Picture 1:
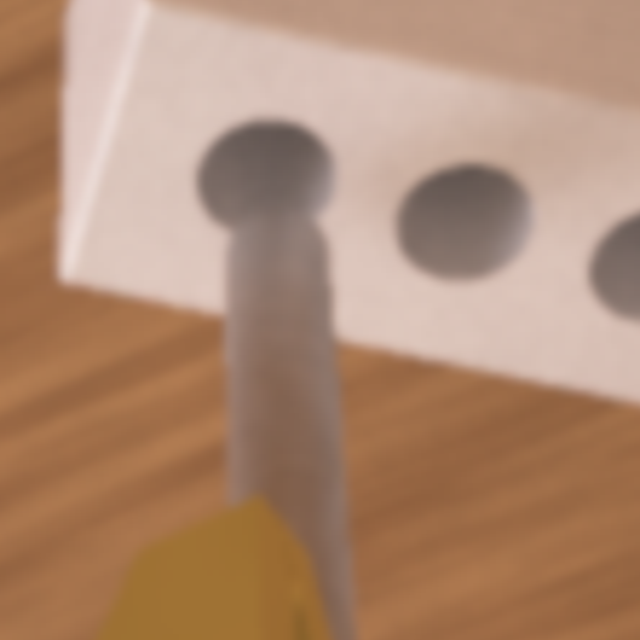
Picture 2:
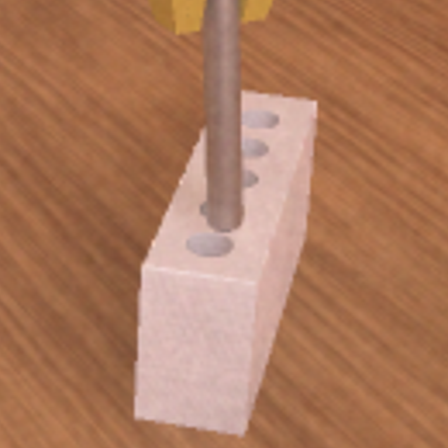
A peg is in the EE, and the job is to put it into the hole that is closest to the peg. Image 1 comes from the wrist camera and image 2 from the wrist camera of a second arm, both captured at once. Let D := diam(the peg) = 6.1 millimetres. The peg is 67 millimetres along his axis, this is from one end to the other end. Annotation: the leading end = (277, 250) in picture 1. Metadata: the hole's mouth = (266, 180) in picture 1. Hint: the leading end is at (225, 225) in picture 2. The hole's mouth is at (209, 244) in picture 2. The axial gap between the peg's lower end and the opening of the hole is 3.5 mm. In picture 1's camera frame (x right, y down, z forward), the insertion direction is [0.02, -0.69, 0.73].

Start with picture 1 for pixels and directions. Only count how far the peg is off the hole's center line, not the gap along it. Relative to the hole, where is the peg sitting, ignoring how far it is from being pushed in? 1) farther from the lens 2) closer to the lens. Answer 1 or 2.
1
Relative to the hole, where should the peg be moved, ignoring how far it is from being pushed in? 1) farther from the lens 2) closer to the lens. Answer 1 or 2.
2
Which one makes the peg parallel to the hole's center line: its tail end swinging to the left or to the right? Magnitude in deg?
1° right
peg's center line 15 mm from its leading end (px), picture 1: (283, 392)
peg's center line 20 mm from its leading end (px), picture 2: (223, 120)
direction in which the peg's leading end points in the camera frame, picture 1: [0.04, -0.63, 0.78]
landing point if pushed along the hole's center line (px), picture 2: (223, 242)
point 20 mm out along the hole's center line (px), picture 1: (282, 391)
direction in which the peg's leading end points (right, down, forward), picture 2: [0.07, 0.89, 0.45]
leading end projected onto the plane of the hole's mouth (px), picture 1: (275, 215)
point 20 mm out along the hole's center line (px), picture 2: (216, 139)
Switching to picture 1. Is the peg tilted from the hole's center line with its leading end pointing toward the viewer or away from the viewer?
away
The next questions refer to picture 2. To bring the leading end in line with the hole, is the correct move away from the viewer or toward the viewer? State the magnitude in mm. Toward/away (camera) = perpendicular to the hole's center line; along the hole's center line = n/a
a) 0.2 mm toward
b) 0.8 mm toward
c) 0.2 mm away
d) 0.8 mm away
b
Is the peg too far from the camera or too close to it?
Too far from the camera, by 0.8 mm.
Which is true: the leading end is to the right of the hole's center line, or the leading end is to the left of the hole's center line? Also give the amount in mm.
2.4 mm right
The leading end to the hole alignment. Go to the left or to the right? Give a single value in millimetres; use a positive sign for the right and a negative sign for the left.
-2.4
